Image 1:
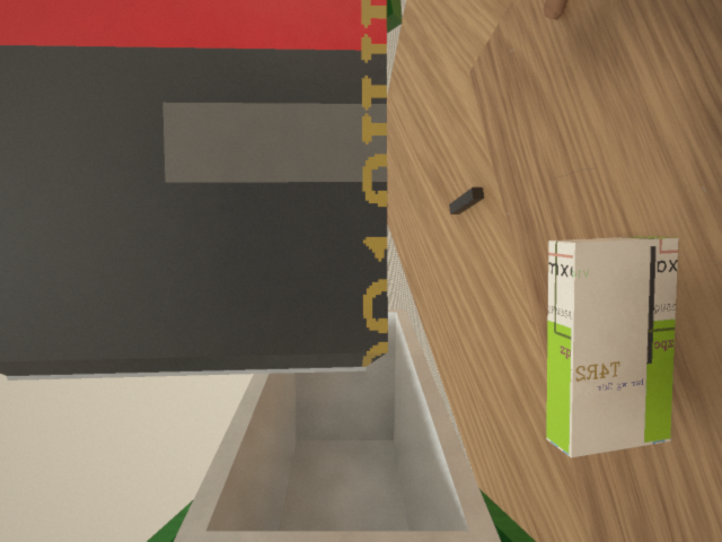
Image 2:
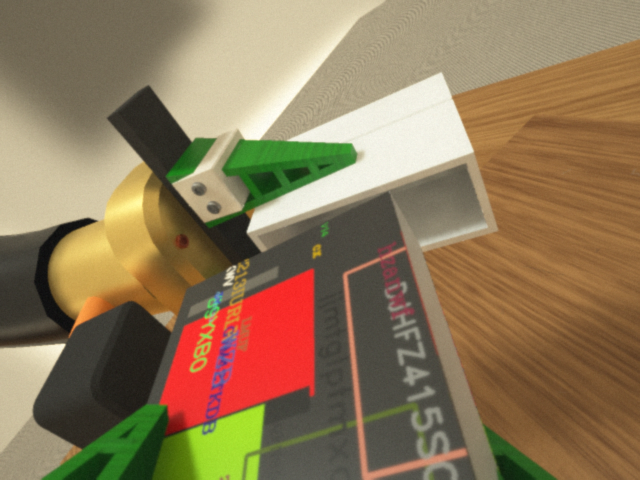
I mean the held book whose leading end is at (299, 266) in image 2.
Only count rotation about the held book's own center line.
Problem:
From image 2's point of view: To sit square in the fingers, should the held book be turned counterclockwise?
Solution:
no
